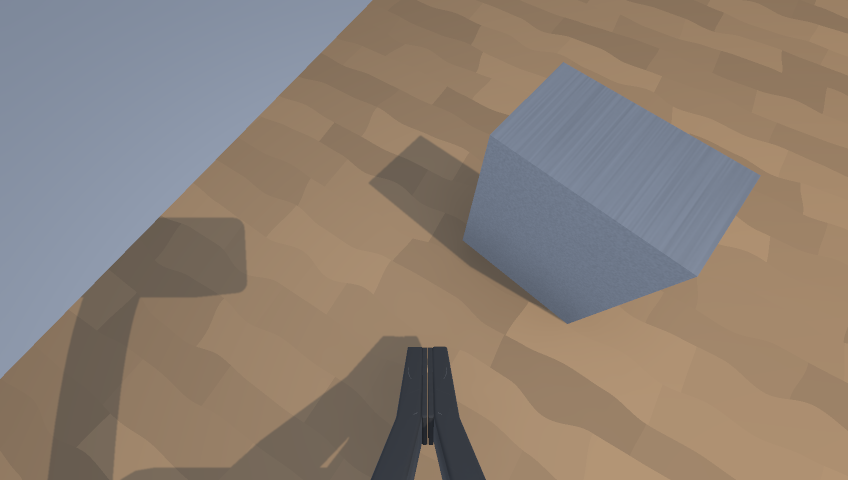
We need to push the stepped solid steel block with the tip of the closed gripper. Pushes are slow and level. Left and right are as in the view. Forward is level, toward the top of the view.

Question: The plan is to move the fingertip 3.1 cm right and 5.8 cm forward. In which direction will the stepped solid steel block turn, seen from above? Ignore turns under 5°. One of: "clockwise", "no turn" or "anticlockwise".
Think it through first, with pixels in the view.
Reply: The push goes from [427, 360] to [498, 214].
In the view, it goes mostly up.
The center of mass is at [576, 204]. Projected to the push's height, it's at [561, 221].
The push's line passes left of the center of mass.
Pushing up, left of the center of mass, turns it clockwise.
Answer: clockwise
